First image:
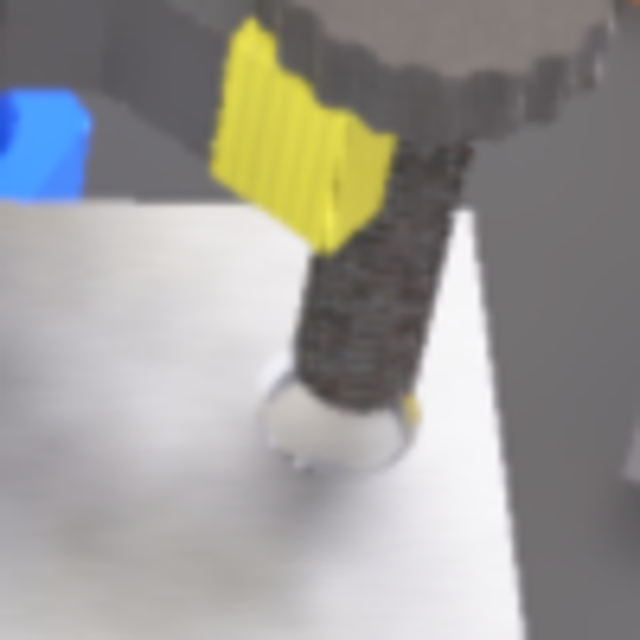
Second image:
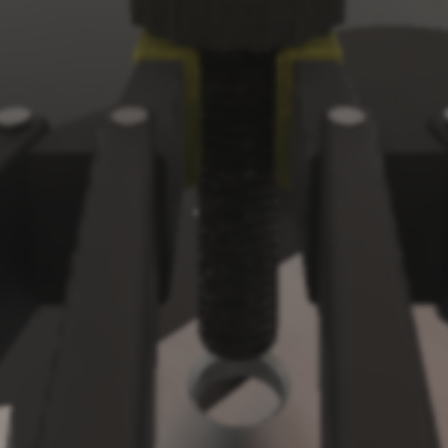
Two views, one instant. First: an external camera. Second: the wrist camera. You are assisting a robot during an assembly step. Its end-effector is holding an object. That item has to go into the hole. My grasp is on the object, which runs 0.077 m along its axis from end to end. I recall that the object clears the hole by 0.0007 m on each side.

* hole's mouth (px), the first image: (337, 408)
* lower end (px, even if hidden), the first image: (354, 364)
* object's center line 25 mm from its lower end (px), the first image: (382, 237)
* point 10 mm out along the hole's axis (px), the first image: (347, 359)
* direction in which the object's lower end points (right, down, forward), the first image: [0.02, 0.67, 0.74]
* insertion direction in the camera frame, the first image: [0.02, 0.67, 0.74]
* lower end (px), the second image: (238, 333)
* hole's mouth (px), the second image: (239, 382)
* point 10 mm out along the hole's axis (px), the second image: (239, 337)
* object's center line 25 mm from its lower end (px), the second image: (238, 217)
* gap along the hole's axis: 10.0 mm
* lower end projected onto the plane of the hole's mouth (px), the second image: (238, 378)
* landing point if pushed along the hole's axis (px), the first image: (344, 412)
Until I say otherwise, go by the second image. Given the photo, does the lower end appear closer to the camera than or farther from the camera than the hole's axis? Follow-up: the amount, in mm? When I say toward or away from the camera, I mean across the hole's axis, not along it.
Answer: 1.0 mm farther
